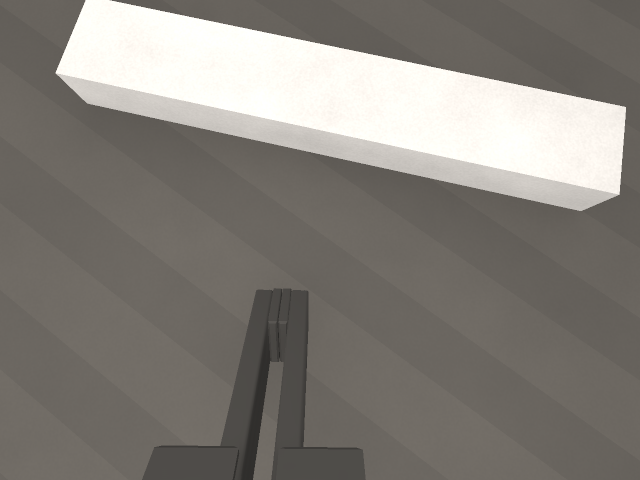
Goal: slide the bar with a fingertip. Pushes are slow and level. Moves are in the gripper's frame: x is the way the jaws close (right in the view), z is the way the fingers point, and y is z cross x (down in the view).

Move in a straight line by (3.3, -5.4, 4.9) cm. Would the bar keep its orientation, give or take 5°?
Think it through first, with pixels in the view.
The push goes from (283, 307) to (390, 87).
In the view, it goes mostly up.
The center of mass is at (338, 105).
The push's line passes right of the center of mass.
Pushing up, right of the center of mass, turns it counterclockwise.
Answer: No
